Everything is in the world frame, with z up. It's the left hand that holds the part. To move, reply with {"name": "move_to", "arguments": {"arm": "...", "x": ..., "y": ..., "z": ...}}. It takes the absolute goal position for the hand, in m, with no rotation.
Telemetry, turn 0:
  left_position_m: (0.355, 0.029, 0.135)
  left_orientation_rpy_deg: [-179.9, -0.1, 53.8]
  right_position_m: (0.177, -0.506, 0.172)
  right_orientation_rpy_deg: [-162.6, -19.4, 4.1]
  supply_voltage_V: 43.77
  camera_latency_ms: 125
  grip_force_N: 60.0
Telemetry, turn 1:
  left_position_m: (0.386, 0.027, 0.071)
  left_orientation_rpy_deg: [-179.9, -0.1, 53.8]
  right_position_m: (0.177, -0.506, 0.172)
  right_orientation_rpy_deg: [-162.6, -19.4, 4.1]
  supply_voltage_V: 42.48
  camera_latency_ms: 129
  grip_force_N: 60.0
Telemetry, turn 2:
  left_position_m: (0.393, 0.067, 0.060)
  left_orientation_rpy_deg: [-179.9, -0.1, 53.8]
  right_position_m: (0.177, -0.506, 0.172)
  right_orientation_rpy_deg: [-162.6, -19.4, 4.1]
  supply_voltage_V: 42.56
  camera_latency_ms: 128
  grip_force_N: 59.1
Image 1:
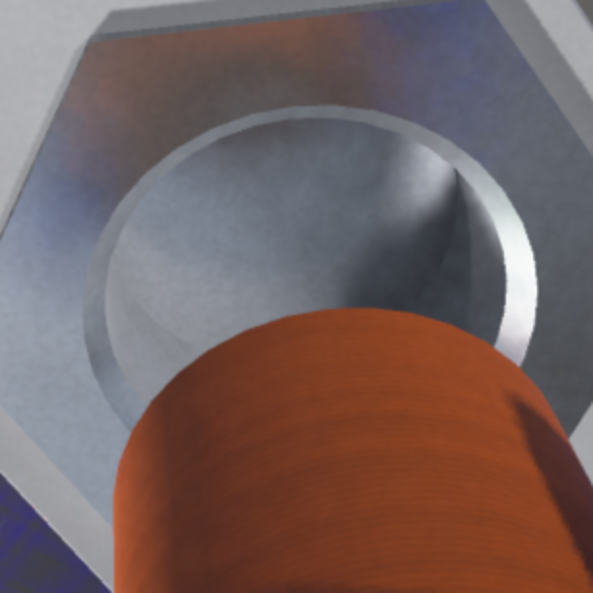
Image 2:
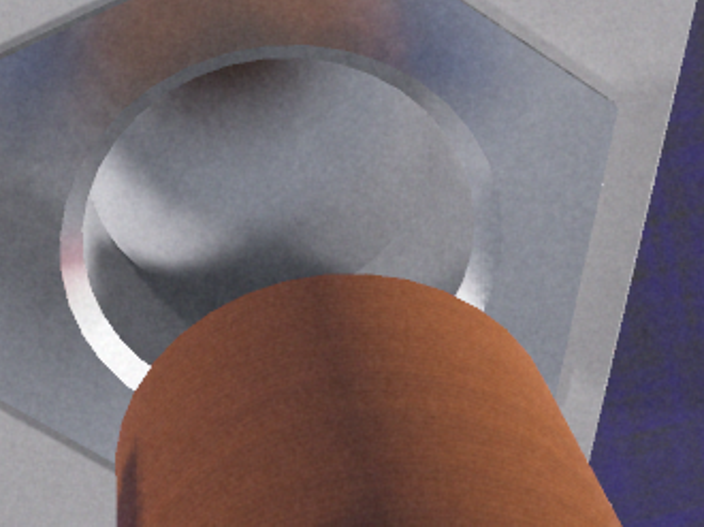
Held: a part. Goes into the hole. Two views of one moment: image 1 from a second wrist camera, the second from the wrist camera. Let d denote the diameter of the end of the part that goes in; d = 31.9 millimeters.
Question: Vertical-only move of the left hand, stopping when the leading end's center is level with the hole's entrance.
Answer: {"name": "move_to", "arguments": {"arm": "left", "x": 0.393, "y": 0.067, "z": 0.033}}

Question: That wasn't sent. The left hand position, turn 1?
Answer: (0.386, 0.027, 0.071)

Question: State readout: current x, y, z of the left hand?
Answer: (0.393, 0.067, 0.060)

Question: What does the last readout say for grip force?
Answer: 59.1 N

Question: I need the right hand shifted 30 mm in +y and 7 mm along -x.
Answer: {"name": "move_to", "arguments": {"arm": "right", "x": 0.170, "y": -0.476, "z": 0.172}}
